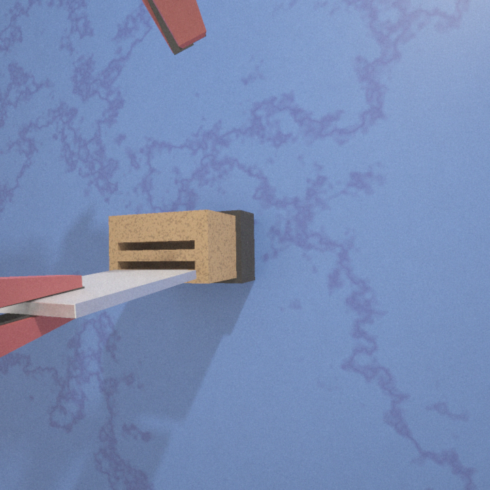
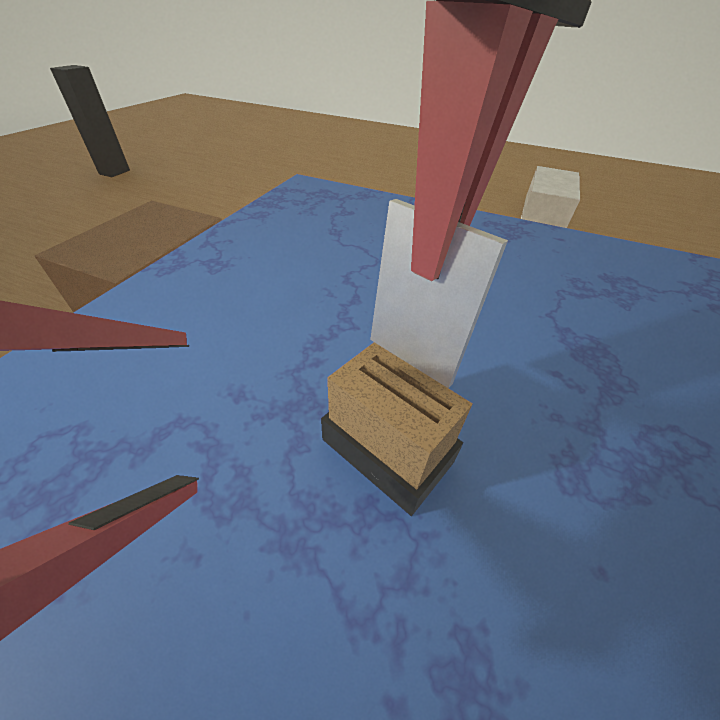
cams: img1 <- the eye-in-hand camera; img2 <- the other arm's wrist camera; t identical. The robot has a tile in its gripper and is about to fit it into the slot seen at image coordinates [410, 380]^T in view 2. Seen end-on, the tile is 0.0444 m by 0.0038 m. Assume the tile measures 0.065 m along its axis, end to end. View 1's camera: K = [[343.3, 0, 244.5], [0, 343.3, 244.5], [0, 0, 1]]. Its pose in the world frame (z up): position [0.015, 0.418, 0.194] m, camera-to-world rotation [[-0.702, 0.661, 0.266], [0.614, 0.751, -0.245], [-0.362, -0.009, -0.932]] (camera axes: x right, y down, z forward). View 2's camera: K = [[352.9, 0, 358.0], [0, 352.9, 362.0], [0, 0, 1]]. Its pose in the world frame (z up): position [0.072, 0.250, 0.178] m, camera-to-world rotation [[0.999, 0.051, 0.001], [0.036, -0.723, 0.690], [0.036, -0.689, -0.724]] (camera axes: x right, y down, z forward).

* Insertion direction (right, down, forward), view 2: [-0.04, 0.69, 0.72]
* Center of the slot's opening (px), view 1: x=154, y=265
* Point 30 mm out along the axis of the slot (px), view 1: x=109, y=268
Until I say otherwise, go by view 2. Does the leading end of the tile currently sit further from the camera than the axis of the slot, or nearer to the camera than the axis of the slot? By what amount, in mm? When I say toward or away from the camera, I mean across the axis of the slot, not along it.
5.4 mm further
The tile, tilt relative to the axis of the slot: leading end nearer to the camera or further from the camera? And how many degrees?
4 degrees nearer
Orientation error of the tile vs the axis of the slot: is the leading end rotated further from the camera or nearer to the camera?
Nearer
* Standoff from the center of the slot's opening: 7.1 mm
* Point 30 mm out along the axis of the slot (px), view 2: x=421, y=332
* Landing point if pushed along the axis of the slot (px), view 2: x=407, y=371
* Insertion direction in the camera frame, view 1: [0.36, 0.01, 0.93]
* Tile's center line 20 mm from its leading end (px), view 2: x=417, y=326
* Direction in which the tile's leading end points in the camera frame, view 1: [0.35, -0.07, 0.93]
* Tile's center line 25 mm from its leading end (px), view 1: x=115, y=283
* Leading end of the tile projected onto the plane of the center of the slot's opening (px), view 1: x=162, y=272
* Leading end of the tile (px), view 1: x=153, y=273
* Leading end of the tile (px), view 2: x=409, y=360
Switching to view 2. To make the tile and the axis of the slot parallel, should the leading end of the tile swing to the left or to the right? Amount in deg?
2 degrees right
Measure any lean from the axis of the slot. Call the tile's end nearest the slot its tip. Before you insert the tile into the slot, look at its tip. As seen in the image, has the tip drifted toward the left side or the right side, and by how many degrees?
The left side, 2 degrees
